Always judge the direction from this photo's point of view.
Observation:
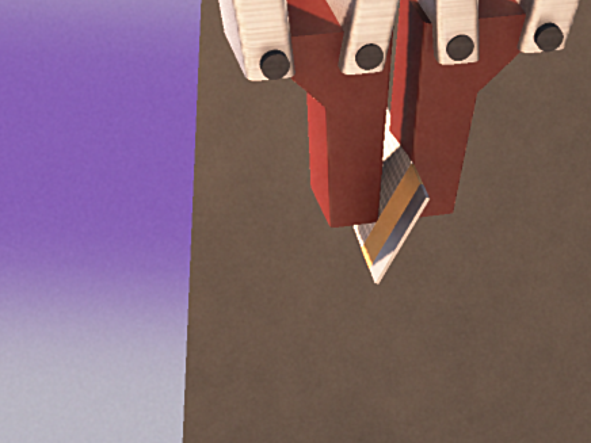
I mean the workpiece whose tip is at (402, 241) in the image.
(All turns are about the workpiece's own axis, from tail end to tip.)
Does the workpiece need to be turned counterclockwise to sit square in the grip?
yes

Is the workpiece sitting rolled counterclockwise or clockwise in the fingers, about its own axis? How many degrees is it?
24.4 degrees clockwise
